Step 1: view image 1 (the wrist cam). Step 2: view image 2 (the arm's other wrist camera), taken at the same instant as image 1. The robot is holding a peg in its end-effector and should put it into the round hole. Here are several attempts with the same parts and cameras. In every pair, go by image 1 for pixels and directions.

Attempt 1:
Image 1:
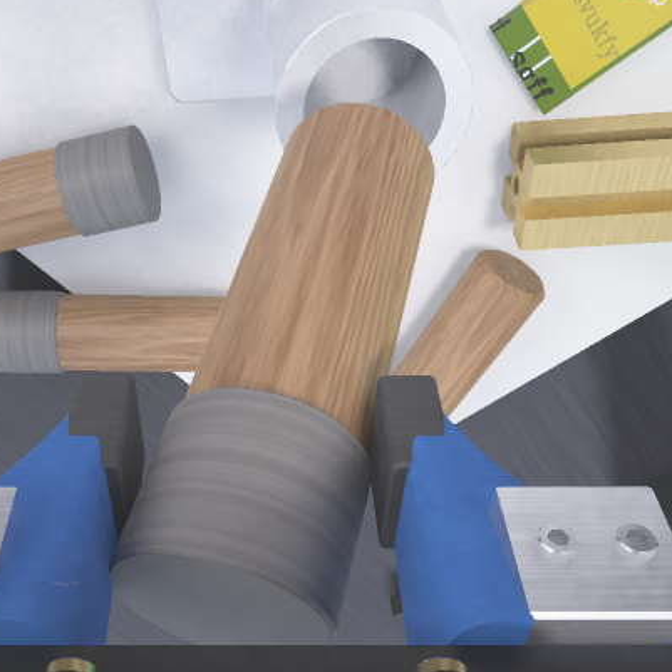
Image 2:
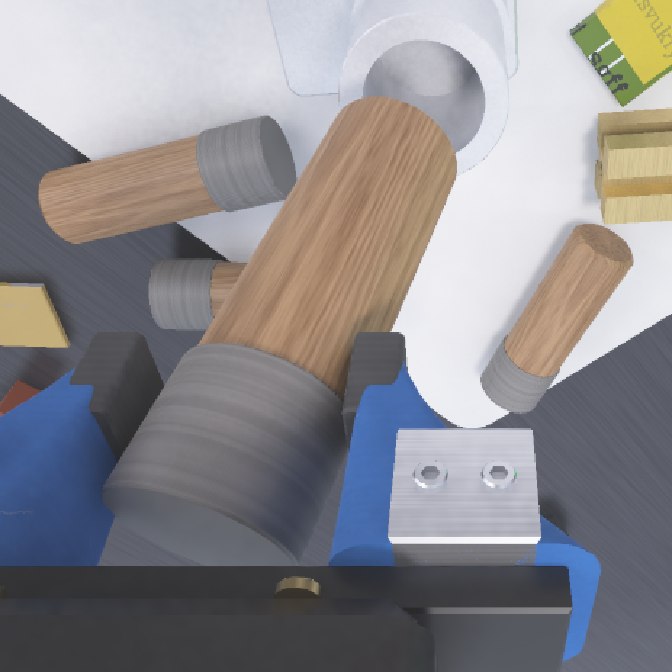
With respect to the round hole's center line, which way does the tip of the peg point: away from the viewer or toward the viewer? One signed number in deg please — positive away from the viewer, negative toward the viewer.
-7
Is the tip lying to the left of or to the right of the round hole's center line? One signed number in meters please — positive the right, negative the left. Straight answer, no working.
-0.0048
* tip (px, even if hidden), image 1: (360, 164)
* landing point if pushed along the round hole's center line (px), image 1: (350, 112)
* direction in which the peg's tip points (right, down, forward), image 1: [0.26, -0.80, 0.54]

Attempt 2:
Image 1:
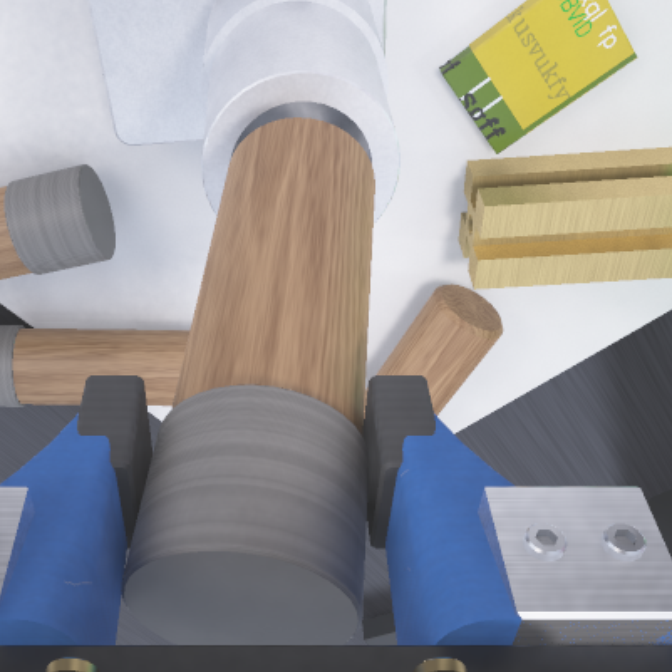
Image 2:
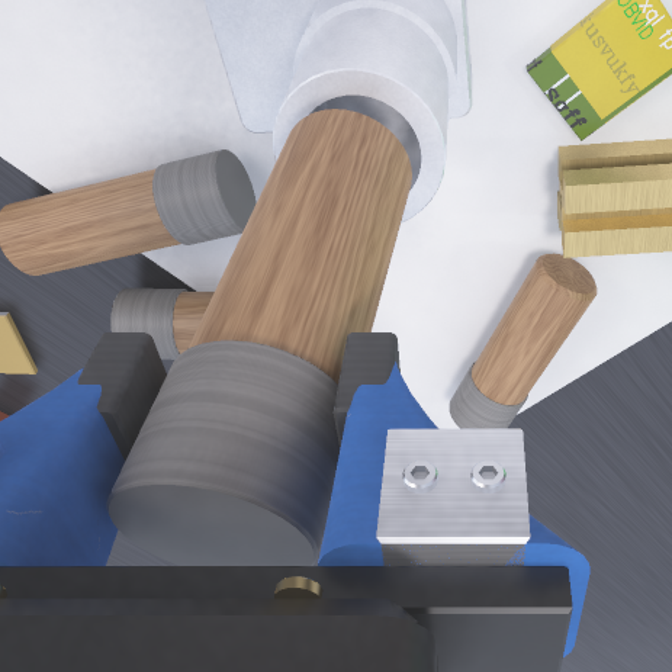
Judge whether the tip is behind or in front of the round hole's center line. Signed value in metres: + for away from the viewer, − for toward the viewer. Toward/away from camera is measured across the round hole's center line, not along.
-0.0041
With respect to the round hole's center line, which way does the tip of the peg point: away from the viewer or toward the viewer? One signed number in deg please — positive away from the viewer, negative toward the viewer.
-7
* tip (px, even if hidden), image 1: (301, 179)
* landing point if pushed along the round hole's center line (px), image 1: (299, 153)
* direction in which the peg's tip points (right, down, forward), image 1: [0.12, -0.78, 0.62]

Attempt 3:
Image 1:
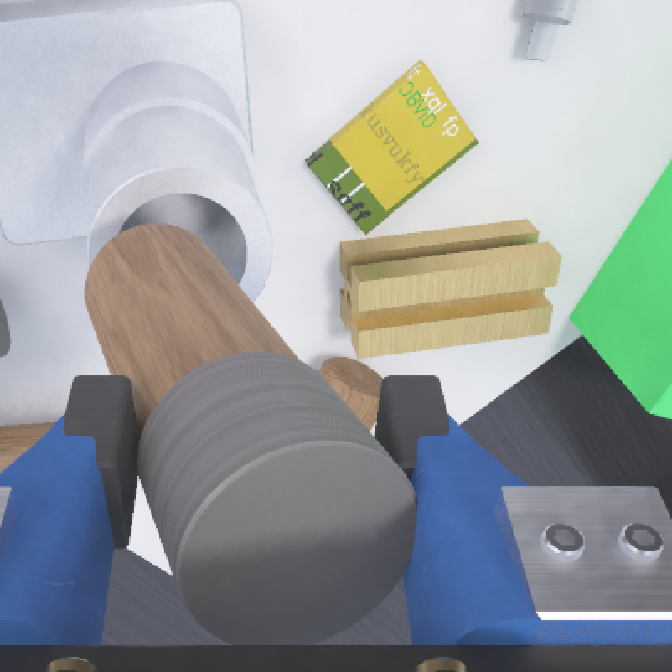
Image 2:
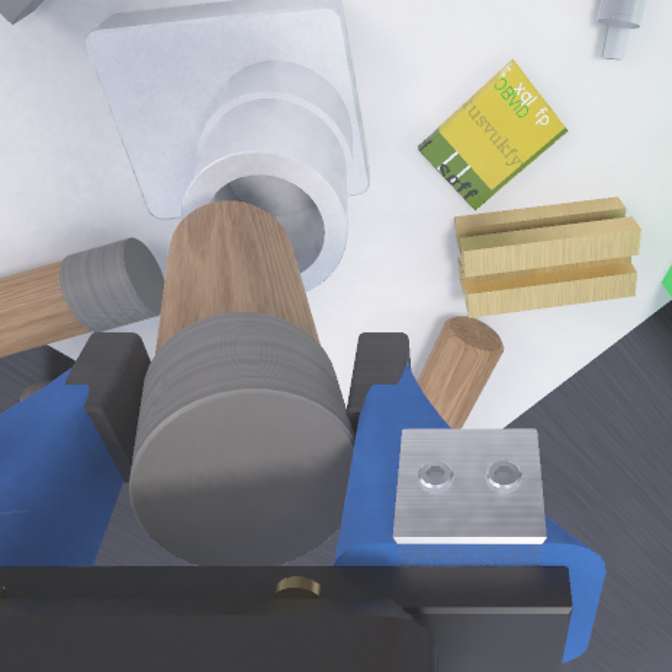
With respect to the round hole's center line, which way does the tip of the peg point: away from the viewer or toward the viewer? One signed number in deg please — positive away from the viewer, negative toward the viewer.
7
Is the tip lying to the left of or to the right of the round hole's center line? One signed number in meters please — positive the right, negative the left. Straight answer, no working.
-0.0069
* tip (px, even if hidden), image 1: (152, 288)
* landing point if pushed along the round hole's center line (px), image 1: (150, 260)
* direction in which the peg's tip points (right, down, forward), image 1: [-0.29, -0.48, 0.82]

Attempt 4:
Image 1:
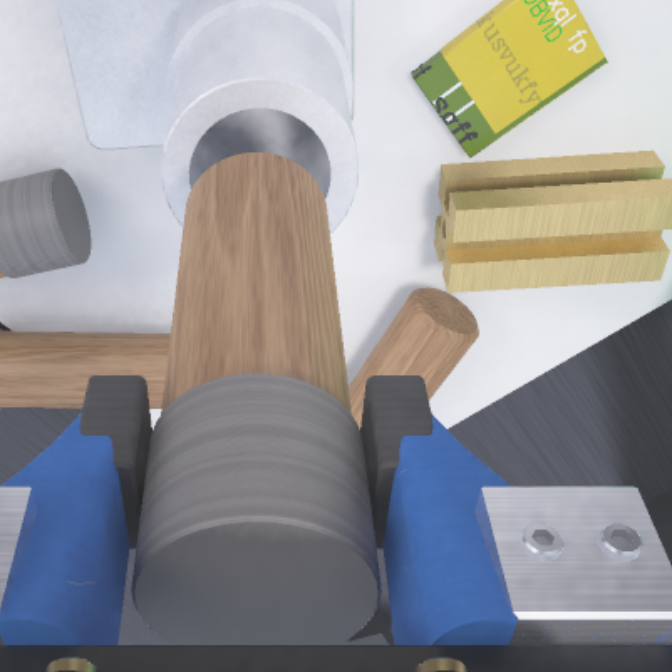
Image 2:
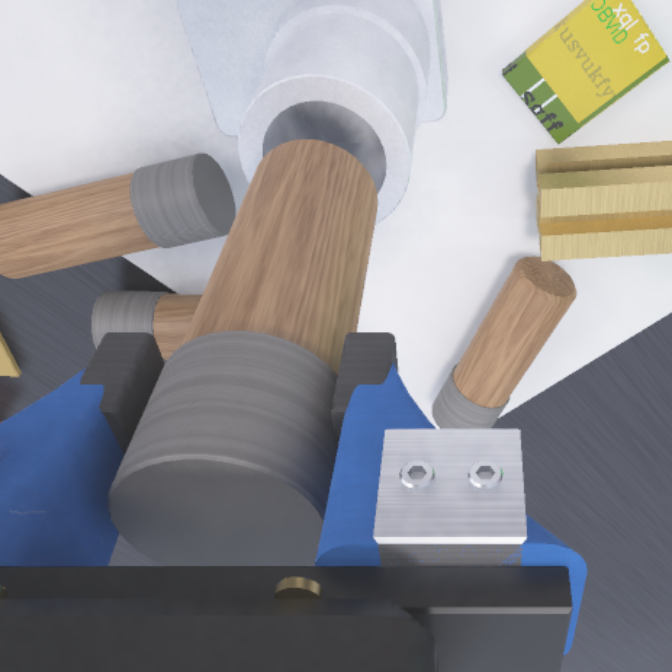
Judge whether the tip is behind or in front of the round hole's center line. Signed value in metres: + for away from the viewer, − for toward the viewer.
0.0027
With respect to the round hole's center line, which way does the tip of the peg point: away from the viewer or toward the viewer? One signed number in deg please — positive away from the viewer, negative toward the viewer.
0
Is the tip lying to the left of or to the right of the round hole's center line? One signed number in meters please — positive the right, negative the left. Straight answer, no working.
-0.0008
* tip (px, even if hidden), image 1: (256, 214)
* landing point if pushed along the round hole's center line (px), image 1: (256, 190)
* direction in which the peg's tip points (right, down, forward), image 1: [0.00, -0.70, 0.72]

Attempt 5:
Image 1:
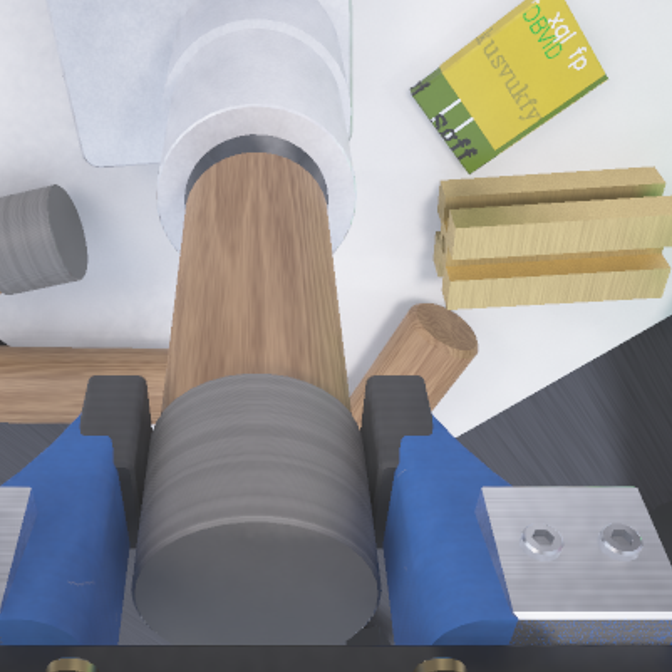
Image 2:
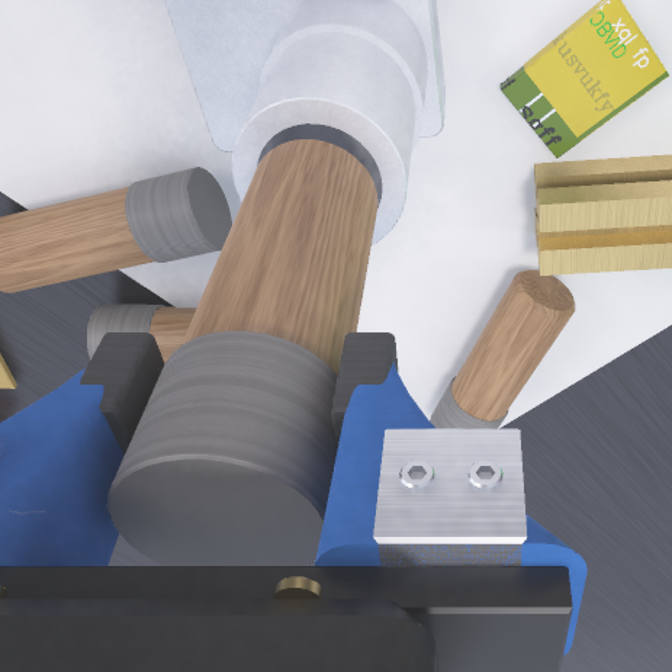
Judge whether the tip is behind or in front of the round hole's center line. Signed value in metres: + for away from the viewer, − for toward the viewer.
0.0000
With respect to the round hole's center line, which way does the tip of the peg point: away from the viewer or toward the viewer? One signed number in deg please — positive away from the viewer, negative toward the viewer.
0
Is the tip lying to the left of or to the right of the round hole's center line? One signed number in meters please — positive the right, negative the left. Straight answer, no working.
0.0000
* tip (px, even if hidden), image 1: (256, 214)
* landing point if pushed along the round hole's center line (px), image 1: (256, 203)
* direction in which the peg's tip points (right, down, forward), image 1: [0.00, -0.70, 0.72]
